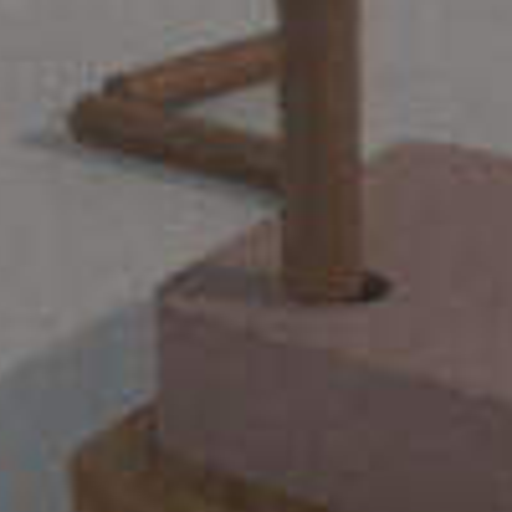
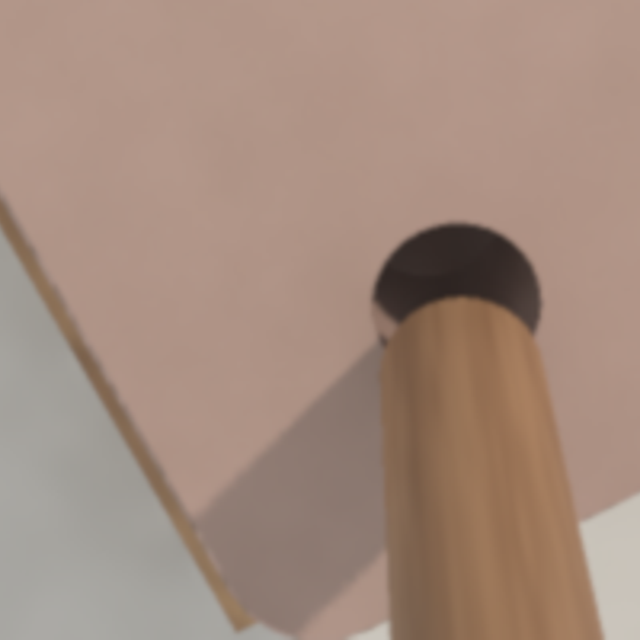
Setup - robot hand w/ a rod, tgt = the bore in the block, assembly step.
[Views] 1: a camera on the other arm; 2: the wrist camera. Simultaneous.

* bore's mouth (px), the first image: (349, 287)
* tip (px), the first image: (322, 292)
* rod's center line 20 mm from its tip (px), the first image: (320, 145)
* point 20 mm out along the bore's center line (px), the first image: (352, 144)
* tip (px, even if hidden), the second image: (461, 371)
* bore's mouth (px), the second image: (456, 304)
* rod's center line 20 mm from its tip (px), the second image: (479, 510)
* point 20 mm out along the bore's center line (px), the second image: (493, 434)
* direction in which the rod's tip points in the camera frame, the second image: [0.04, -0.16, 0.99]
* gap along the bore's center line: 0.0004 m
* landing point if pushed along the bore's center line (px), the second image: (460, 368)
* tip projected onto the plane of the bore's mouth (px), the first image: (322, 294)

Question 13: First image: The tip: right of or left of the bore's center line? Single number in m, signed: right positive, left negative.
-0.0036

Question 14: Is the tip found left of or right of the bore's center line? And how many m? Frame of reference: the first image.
0.0036 m left

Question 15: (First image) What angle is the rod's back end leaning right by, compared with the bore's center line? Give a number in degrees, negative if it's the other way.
-2

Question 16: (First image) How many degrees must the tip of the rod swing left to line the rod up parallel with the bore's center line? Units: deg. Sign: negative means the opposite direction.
2

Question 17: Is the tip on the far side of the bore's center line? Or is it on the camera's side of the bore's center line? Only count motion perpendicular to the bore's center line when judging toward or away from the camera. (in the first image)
camera's side

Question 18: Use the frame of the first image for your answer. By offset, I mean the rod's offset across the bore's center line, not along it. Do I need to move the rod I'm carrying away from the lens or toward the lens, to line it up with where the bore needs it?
I need to move it away from the lens.

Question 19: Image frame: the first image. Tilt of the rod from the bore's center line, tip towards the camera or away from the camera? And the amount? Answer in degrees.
3 degrees towards

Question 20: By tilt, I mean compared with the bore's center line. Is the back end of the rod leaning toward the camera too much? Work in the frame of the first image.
No
